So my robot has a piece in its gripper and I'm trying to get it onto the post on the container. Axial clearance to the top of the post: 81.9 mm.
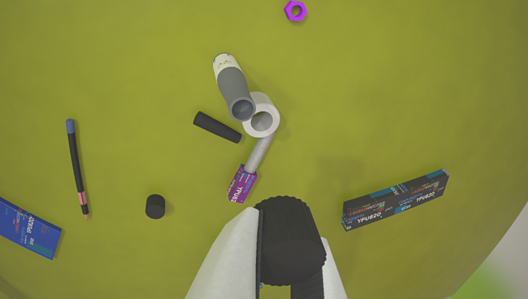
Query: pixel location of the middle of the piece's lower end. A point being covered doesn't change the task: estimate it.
(278, 221)
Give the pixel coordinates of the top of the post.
(242, 109)
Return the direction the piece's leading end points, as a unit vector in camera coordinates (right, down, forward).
[-0.13, -0.48, 0.87]
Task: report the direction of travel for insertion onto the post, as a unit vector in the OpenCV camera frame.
[-0.23, -0.50, 0.83]
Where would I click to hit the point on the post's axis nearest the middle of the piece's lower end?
(287, 219)
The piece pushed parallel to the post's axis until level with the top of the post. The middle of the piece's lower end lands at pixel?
(237, 110)
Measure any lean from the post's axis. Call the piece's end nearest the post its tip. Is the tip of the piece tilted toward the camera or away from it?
away
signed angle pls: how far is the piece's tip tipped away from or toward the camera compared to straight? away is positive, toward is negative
+3.6°
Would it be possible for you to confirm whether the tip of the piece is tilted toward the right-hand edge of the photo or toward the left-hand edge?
It is tilted toward the right-hand edge.
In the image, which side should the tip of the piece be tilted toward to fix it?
Left
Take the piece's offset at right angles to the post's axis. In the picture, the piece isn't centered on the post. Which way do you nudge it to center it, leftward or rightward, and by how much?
Rightward, 2.8 mm
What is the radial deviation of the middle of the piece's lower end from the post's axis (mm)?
2.9 mm
